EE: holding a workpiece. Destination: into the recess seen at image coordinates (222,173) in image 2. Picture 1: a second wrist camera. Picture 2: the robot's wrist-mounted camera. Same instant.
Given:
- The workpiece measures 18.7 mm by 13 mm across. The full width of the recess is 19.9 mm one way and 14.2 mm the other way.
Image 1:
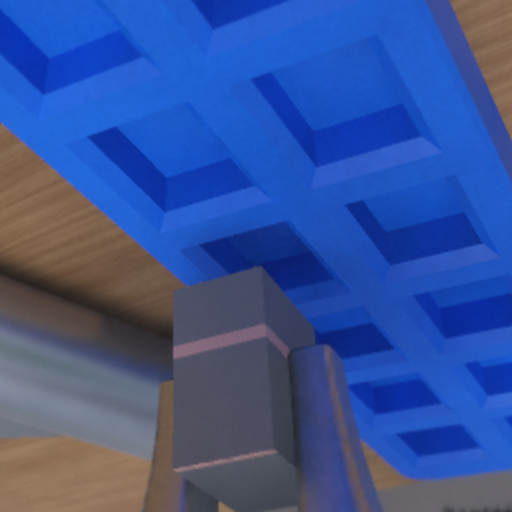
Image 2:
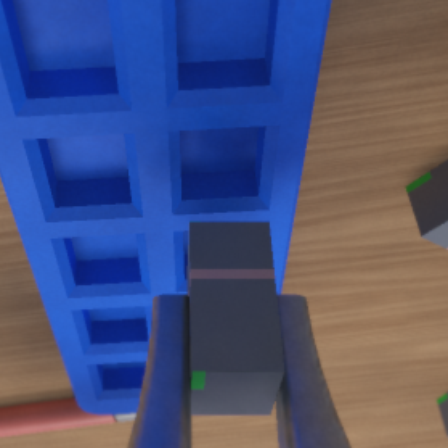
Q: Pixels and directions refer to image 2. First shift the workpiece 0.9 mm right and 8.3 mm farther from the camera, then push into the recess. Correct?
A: Not yet. That move goes the wrong way. Tilt the workpiece's rear end 3° right, pivoting on its leading end. Shift the workpiece 0.9 mm right and 8.3 mm closer to the camera. Then guide it straight in.
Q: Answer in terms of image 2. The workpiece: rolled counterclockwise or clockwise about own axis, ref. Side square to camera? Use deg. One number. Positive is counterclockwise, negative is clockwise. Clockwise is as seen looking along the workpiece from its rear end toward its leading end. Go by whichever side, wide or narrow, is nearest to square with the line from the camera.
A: -5
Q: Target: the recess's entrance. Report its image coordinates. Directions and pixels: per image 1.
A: [267, 271]
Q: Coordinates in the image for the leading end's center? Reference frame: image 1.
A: [245, 308]
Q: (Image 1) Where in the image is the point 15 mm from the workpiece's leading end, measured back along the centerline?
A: [251, 410]
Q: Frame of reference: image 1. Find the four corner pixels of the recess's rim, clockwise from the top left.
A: [195, 253], [283, 229], [335, 289], [254, 308]
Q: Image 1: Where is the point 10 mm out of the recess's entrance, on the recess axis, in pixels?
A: [269, 331]
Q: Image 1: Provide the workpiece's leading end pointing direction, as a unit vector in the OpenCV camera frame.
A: [0.00, -0.77, 0.64]
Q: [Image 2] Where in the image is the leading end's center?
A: [225, 250]
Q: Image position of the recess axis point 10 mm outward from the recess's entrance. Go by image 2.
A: [228, 222]
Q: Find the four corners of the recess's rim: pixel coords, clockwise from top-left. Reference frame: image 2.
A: [180, 138], [267, 133], [259, 204], [182, 208]
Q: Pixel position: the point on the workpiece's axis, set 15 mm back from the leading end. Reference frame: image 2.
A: [230, 333]
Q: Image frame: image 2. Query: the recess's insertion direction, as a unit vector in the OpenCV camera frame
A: [-0.05, -0.75, 0.66]
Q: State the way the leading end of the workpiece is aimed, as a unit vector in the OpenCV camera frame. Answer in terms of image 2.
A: [0.00, -0.77, 0.64]
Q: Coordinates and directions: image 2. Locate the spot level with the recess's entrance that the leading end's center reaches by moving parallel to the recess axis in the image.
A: [220, 201]
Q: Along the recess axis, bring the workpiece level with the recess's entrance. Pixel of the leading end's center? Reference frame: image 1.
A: [244, 246]
